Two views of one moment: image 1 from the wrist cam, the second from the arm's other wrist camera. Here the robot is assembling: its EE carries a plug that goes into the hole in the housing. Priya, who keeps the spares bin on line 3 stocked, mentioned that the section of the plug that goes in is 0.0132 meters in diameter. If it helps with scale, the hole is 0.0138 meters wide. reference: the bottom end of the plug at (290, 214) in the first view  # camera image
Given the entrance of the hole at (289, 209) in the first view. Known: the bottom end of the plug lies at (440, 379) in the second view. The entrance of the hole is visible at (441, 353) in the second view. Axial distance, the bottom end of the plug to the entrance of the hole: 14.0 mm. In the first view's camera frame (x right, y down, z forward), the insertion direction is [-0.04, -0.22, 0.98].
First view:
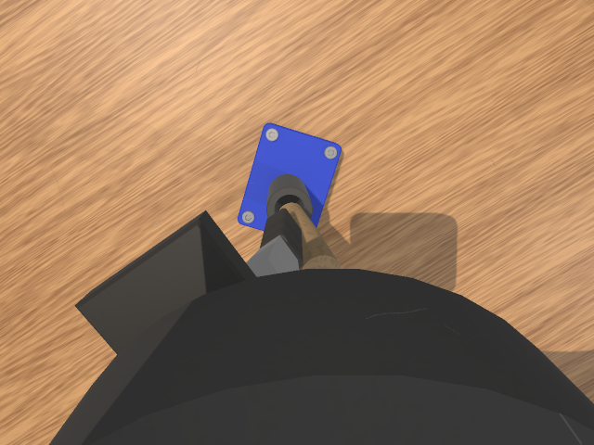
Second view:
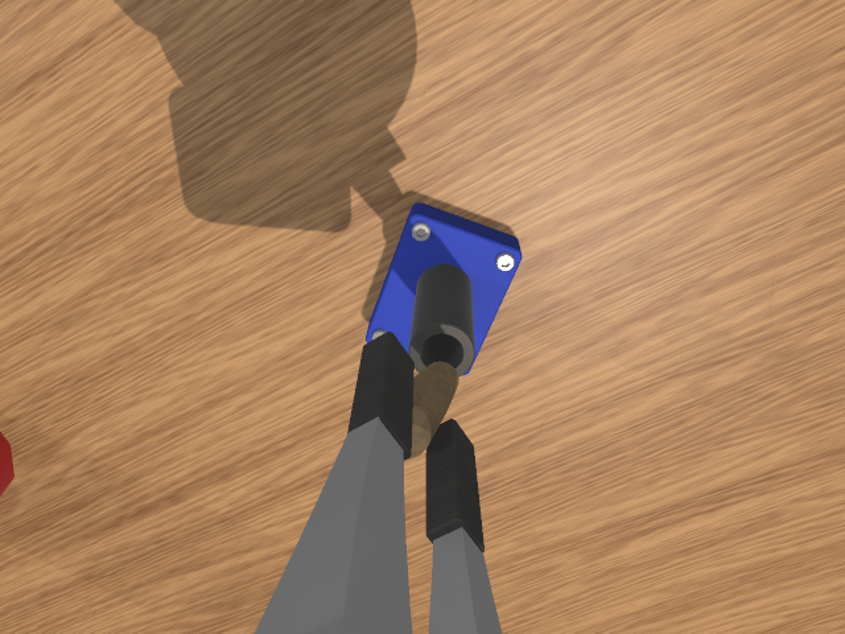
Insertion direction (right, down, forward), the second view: [0.04, -0.45, 0.89]
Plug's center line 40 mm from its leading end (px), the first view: (316, 265)
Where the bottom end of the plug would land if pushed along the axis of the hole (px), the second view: (441, 355)
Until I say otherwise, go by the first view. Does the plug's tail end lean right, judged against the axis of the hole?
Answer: Yes
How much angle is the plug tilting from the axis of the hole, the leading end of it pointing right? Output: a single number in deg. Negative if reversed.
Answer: -12
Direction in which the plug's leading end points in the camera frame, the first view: [-0.24, -0.46, 0.86]
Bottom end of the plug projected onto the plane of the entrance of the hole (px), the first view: (289, 208)
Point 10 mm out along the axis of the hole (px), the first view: (290, 214)
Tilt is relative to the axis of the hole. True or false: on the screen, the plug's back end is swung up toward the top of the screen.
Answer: False
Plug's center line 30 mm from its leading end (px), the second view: (416, 410)
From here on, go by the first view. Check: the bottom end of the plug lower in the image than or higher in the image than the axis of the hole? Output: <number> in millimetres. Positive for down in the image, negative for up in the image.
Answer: -1
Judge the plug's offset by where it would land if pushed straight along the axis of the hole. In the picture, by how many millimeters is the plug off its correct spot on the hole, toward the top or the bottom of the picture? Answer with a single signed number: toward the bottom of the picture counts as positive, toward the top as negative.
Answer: -1 mm
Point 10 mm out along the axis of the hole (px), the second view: (441, 370)
